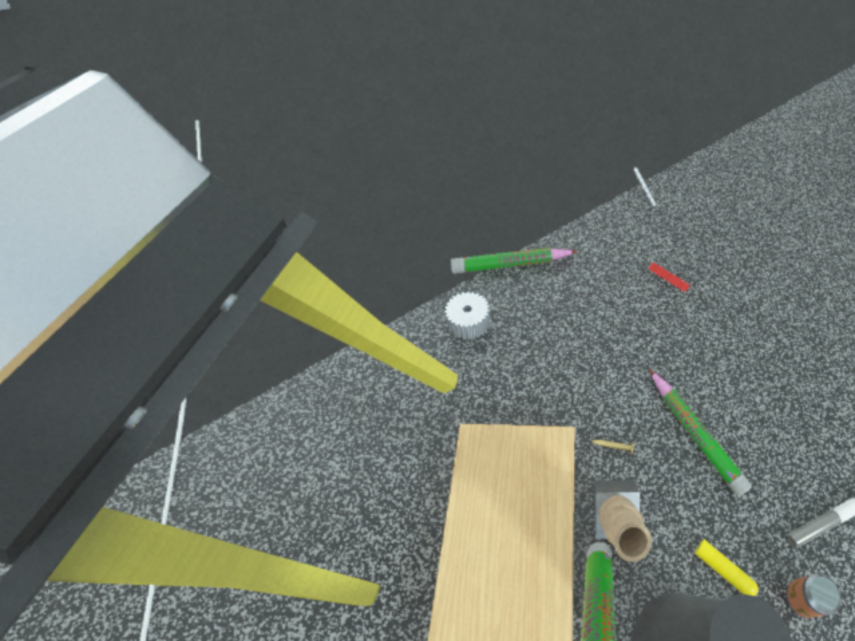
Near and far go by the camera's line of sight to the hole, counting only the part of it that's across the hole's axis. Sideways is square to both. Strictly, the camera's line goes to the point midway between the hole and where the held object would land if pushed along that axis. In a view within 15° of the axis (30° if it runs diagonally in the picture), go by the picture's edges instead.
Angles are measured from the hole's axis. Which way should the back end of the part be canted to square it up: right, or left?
It should be canted right.
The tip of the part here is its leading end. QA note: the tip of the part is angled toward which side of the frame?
Right
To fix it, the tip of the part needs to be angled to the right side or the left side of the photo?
It needs to be angled to the left side.
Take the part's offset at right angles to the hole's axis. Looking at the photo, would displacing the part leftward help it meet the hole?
No
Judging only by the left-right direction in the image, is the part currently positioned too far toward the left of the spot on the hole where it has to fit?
Yes
